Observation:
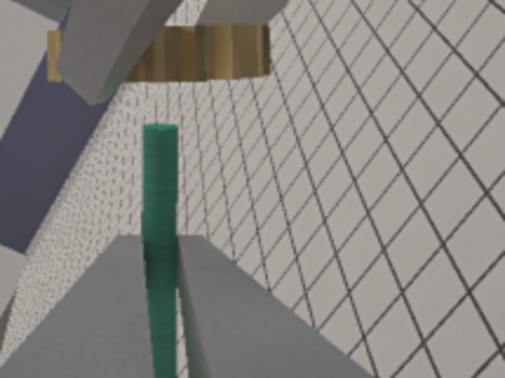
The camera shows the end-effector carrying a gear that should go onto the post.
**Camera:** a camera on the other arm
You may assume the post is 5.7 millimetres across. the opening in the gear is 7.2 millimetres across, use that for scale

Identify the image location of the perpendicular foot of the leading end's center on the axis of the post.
x=160, y=76

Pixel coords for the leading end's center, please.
x=158, y=76

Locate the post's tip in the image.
x=160, y=126

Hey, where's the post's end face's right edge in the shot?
x=178, y=126

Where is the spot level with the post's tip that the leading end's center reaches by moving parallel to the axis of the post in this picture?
x=158, y=126

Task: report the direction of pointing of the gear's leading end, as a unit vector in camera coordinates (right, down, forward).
[0.03, 1.00, 0.02]

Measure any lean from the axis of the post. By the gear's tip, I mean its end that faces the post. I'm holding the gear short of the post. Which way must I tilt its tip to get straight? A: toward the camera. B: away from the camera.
B

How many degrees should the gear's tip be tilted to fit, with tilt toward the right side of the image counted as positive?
-2°

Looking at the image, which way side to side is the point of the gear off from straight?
Right

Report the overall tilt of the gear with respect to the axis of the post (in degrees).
4°
